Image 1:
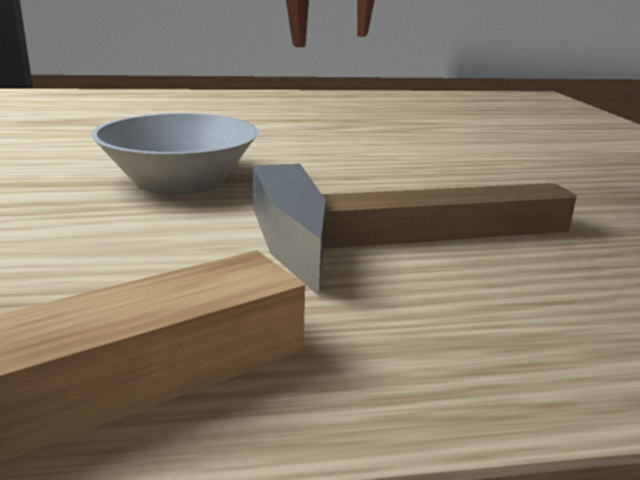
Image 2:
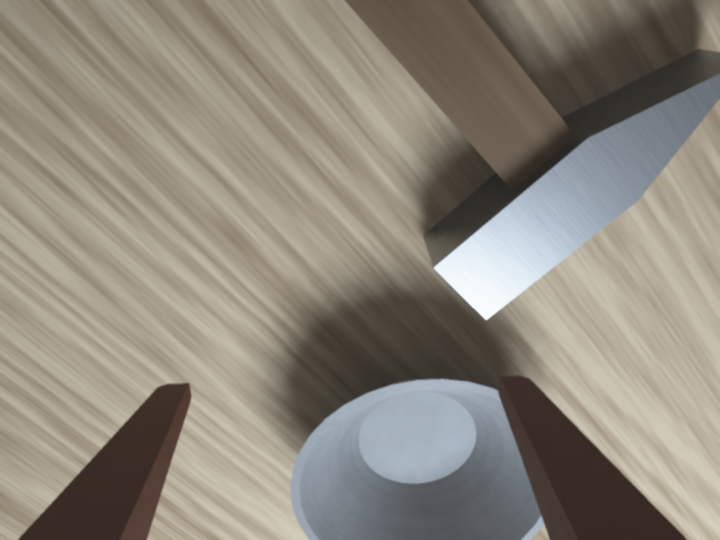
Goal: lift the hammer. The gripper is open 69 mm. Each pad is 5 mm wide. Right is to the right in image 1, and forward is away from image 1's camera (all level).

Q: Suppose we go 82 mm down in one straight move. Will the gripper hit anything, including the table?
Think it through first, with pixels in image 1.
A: Path of the gripper's tip: [333, 41] to [327, 175]
Height above the table: 95 mm to 13 mm
After 67 mm, a finger hits the hammer at [296, 165].
Answer: Yes
